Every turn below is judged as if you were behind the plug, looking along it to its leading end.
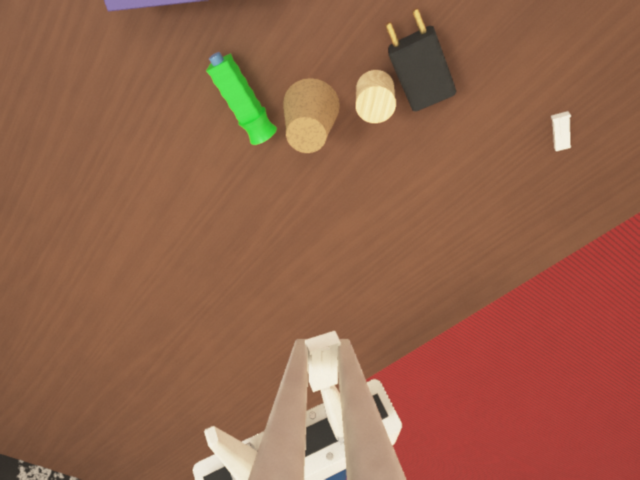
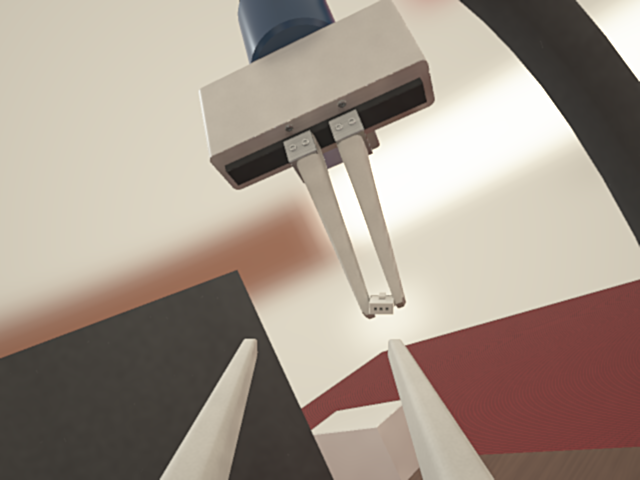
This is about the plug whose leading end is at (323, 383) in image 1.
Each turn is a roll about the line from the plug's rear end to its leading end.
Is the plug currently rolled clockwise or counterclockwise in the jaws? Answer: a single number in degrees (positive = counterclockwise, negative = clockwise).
20
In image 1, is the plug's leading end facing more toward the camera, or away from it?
away
